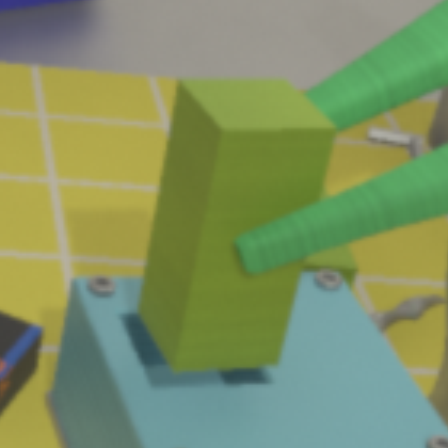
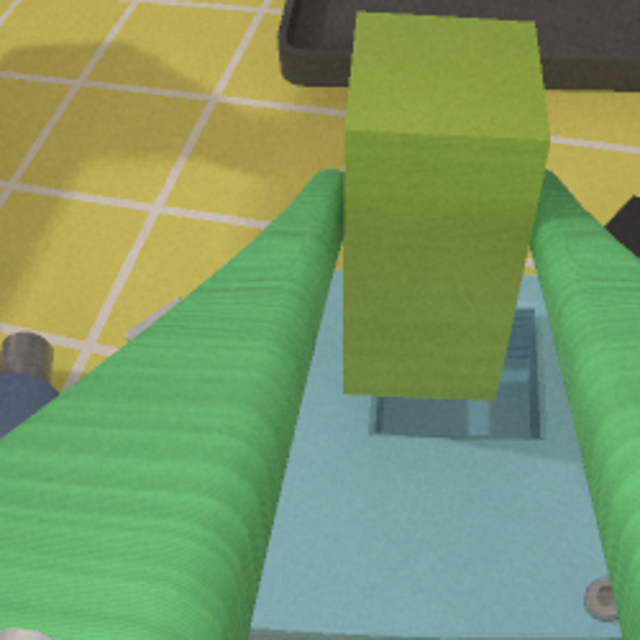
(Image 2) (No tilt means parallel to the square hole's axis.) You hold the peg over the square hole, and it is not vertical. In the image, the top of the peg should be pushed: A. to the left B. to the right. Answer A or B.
A
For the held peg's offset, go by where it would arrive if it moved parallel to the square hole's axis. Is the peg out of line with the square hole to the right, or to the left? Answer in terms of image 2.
left
